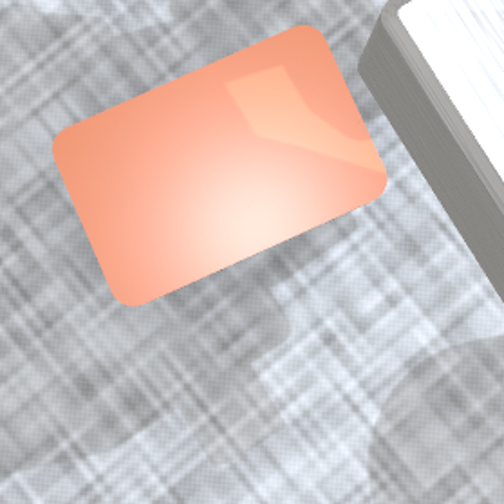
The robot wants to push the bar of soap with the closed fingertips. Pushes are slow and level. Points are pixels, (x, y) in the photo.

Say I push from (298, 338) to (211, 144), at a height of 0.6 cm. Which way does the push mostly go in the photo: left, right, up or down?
up

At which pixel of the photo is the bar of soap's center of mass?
(221, 167)

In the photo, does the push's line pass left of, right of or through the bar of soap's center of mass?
Through it

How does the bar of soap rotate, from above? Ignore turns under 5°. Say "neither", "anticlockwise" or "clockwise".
neither
